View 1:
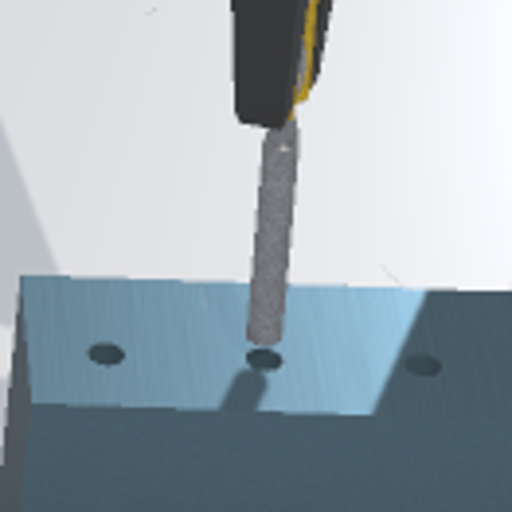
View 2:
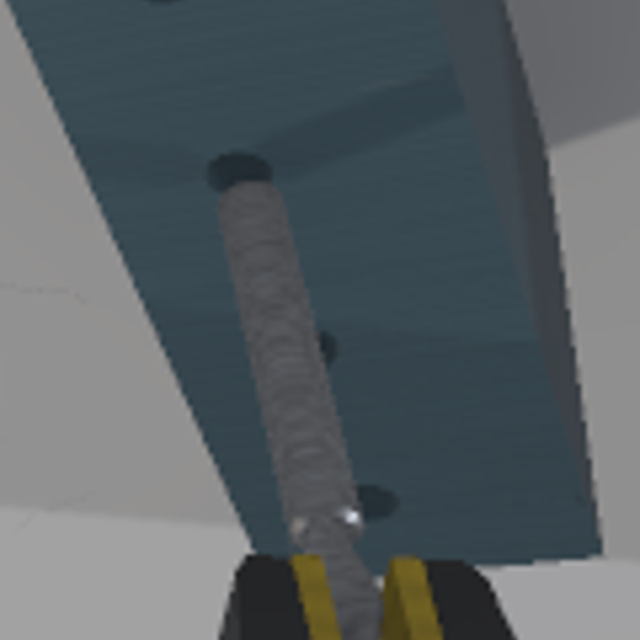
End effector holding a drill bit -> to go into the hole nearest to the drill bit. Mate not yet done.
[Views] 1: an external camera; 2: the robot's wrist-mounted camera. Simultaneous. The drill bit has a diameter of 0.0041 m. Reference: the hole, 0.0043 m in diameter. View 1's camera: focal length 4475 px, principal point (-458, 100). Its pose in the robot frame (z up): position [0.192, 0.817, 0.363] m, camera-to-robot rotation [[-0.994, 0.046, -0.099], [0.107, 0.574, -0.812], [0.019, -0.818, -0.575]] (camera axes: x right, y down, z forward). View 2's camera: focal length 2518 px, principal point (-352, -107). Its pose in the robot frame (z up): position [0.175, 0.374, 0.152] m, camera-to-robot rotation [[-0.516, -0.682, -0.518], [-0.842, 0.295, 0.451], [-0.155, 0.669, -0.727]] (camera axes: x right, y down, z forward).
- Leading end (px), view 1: (263, 339)
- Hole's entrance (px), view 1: (264, 359)
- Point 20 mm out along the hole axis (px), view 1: (283, 222)
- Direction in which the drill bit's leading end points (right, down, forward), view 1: [-0.01, 0.90, 0.44]
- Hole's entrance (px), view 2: (239, 175)
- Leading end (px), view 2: (248, 199)
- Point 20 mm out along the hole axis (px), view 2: (244, 429)
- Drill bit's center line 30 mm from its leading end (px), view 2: (342, 592)
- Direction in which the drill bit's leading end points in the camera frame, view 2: [0.02, -0.62, 0.79]
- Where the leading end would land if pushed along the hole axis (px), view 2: (248, 171)
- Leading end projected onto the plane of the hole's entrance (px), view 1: (261, 356)
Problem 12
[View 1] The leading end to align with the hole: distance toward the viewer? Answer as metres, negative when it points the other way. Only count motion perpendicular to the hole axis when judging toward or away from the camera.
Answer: +0.0006
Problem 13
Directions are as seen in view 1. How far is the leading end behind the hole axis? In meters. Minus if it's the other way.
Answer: +0.0006
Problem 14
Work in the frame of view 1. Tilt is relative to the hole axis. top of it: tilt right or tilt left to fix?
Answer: right
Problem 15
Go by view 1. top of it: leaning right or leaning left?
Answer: left
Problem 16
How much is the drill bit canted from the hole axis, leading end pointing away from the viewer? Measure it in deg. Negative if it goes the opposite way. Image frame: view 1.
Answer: -9
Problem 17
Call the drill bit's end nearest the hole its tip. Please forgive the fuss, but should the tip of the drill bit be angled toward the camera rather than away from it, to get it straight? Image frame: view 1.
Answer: No
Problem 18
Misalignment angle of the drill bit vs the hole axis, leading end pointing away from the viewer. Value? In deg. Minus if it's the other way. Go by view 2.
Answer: +3
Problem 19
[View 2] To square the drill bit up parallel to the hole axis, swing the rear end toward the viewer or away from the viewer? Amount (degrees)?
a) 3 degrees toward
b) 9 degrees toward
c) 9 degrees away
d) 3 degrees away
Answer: d
